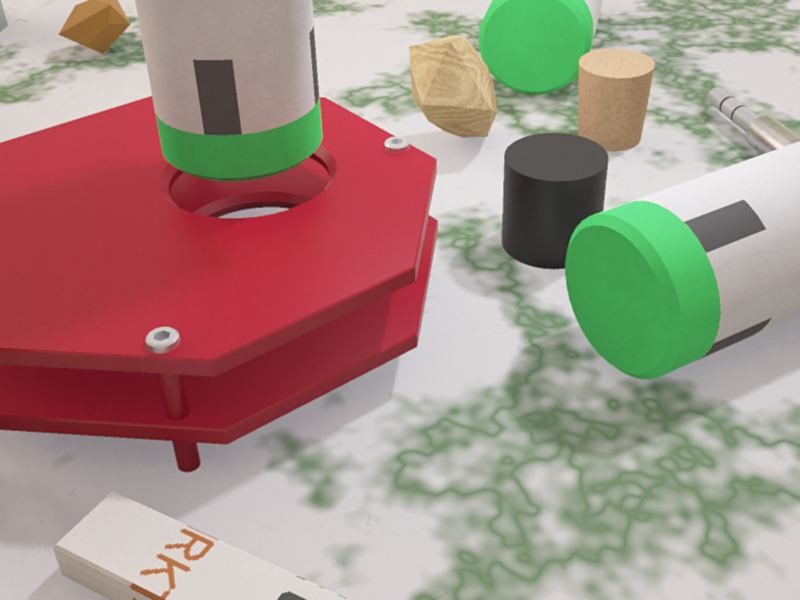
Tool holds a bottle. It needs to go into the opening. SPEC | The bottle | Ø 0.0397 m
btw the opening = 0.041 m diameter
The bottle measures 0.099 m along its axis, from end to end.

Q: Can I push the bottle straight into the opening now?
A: Yes. It's lined up and straight, so slide it straight in.
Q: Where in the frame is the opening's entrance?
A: (248, 172)
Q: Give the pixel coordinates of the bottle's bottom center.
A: (243, 146)
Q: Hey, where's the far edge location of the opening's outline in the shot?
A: (243, 137)
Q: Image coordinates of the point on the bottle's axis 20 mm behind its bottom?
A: (233, 71)
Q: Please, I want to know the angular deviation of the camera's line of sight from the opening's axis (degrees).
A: 62.2
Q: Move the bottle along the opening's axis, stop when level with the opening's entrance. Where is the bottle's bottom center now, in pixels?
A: (247, 172)
